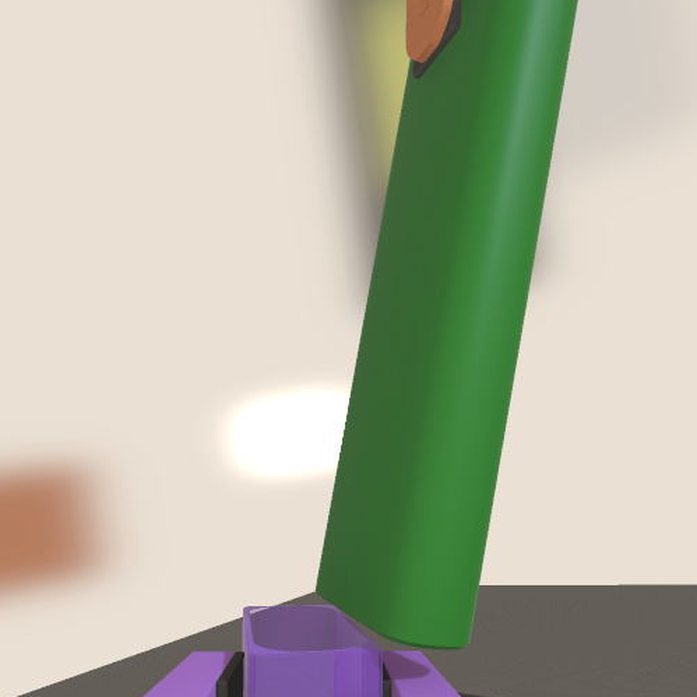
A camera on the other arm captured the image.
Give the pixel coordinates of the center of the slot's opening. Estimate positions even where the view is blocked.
x=300, y=623
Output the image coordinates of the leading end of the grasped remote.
x=382, y=616
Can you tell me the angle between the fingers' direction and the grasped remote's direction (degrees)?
9°
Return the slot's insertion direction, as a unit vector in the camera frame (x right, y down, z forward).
[-0.01, 1.00, -0.05]
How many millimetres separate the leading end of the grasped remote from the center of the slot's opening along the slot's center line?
2.8 mm
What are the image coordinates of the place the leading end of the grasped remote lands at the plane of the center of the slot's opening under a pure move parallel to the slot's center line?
x=382, y=630
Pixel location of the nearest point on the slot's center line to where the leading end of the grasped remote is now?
x=300, y=611
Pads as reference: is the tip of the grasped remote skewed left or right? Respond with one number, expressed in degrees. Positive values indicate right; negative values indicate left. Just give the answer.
-9
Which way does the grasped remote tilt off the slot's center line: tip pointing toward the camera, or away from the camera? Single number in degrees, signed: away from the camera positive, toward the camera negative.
1
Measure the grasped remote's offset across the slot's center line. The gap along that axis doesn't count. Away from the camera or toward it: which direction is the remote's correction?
Away from the camera.
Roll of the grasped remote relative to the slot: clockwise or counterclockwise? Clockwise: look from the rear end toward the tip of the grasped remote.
Counterclockwise
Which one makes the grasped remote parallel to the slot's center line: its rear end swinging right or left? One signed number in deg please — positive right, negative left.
-9
